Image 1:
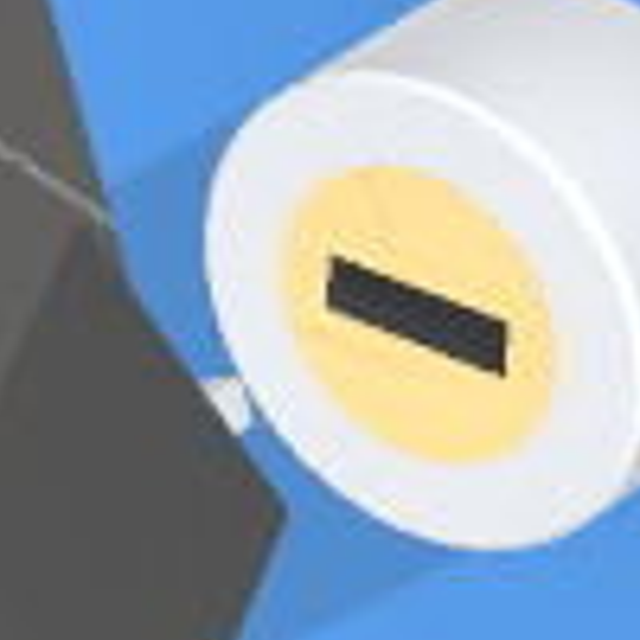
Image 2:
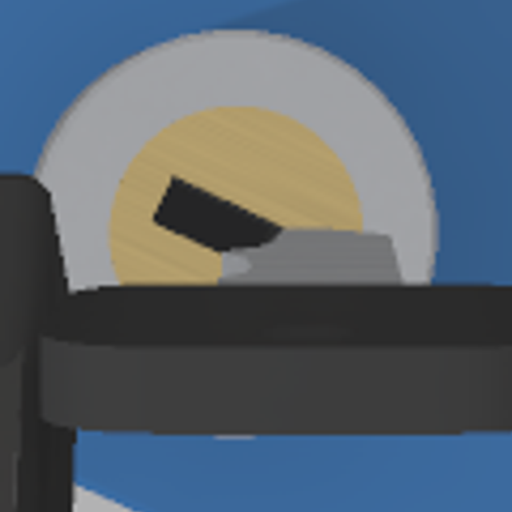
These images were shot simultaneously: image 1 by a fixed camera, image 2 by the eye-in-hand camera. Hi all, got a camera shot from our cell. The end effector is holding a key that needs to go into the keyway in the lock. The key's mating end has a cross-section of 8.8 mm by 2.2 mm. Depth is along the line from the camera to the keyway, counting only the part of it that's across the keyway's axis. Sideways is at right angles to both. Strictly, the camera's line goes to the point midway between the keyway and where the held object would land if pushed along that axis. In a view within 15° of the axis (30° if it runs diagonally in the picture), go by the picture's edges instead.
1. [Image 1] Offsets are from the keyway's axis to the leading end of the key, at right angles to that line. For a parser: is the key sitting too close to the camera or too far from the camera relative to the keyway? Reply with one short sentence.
It is too far from the camera.
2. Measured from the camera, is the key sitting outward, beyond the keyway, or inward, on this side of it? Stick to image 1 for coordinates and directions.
Outward
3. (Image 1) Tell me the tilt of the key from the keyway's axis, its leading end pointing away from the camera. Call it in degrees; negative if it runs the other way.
+7
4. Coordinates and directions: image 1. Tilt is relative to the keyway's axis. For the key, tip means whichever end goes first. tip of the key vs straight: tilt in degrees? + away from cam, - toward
+7°
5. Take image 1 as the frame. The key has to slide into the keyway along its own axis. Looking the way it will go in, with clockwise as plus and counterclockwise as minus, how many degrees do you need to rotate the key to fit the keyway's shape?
+25°
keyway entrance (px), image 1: (416, 315)
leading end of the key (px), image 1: (221, 401)
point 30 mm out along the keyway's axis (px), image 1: (20, 572)
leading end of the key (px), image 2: (307, 249)
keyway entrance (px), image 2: (236, 233)
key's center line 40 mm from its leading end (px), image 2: (307, 354)
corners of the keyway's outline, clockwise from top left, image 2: (172, 175), (321, 244), (300, 291), (151, 222)
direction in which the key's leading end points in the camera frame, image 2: [0.00, -0.05, 1.00]
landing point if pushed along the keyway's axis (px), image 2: (284, 241)
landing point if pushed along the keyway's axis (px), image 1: (364, 309)
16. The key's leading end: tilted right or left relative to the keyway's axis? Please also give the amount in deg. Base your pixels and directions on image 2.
right, 7°
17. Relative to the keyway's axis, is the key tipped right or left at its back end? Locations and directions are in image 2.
left
